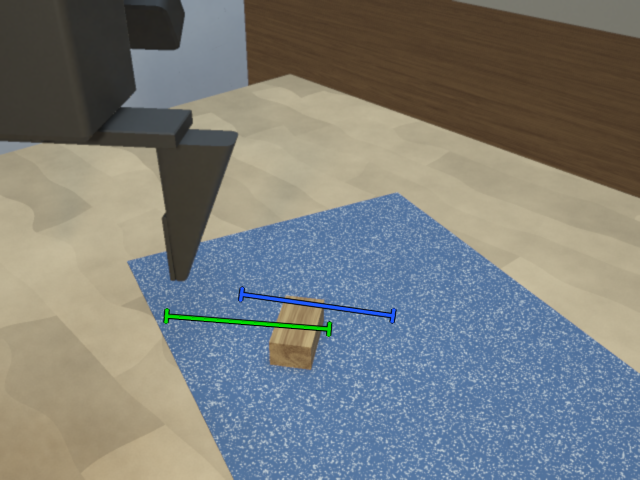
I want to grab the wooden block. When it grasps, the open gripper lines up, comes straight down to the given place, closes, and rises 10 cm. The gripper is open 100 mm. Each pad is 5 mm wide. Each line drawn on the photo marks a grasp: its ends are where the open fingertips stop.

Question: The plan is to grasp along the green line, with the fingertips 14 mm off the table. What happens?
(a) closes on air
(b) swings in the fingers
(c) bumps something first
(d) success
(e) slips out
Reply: d

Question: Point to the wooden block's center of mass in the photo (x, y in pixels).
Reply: [298, 331]
